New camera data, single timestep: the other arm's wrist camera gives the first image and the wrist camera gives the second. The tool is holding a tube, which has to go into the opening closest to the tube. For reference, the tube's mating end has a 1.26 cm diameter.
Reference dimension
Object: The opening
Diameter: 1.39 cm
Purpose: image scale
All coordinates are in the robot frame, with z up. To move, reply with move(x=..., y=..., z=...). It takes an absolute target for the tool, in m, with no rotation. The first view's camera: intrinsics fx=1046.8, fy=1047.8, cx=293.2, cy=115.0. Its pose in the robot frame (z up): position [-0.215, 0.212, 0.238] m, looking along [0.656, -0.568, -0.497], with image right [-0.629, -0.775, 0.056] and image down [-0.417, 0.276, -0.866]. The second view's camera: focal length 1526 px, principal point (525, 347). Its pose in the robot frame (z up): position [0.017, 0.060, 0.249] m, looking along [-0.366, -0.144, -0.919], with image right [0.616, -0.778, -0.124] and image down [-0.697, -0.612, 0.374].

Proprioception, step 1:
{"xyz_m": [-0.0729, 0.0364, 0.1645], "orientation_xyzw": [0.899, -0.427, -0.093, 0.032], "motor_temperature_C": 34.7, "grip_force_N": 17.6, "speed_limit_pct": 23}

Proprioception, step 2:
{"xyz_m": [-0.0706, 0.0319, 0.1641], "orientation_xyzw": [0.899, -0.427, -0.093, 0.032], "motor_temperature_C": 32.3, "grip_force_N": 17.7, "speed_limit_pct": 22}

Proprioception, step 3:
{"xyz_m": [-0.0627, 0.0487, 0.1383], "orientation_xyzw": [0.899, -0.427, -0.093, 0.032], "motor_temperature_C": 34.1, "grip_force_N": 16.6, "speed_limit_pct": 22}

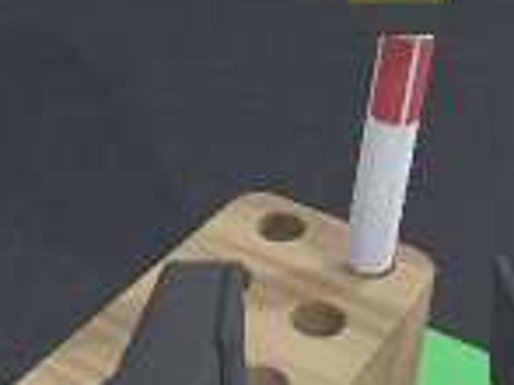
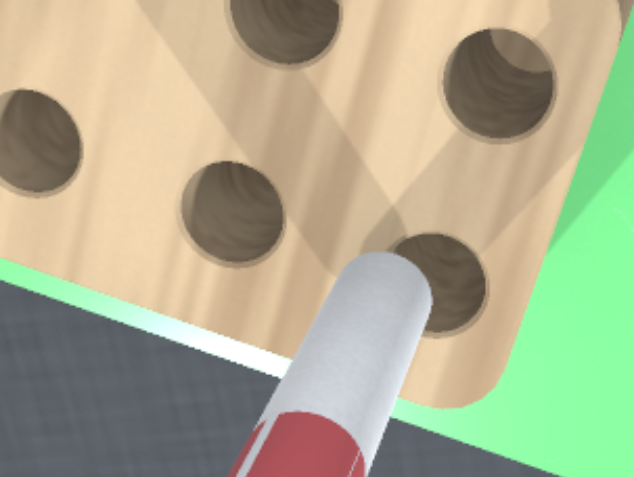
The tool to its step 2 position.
move(x=-0.0706, y=0.0319, z=0.1641)
